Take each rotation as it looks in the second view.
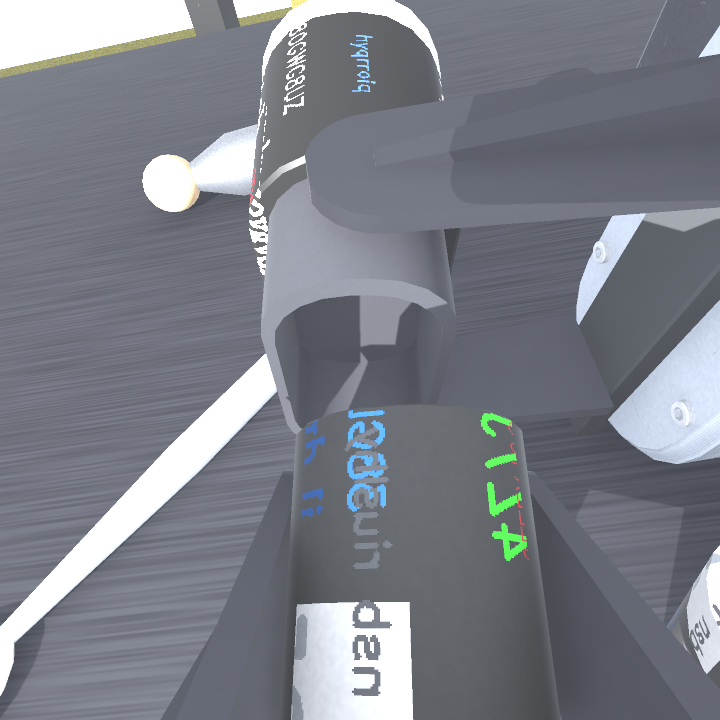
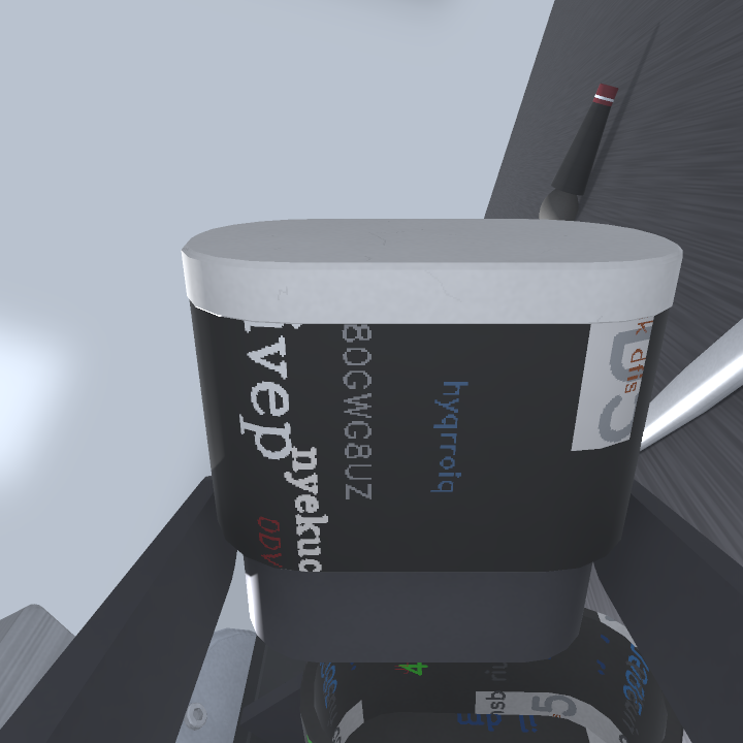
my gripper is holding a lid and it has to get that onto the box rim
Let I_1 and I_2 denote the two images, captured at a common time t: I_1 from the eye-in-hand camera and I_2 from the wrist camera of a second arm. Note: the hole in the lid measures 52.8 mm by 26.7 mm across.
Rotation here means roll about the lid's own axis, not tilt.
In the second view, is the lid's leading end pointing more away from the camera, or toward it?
toward

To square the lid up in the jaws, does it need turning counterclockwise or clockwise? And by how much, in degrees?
4° counterclockwise
